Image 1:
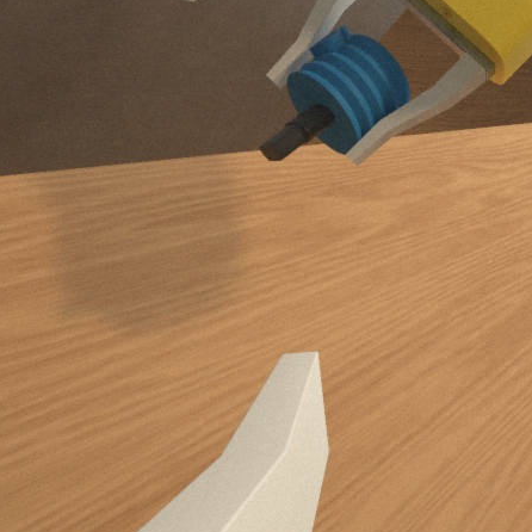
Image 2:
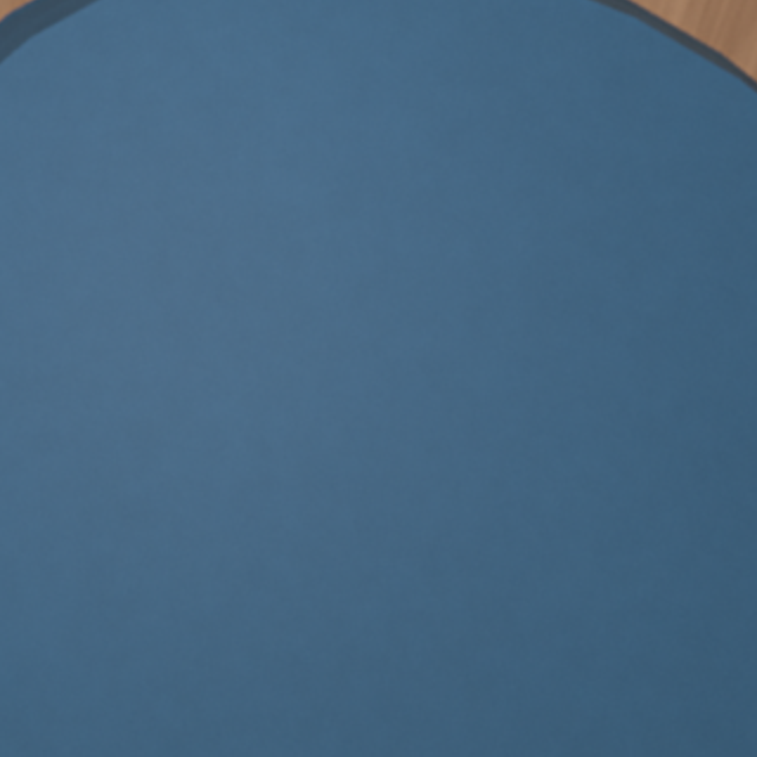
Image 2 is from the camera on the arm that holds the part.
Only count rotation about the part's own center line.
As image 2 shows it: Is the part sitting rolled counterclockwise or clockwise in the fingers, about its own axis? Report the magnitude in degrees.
Counterclockwise, 30°
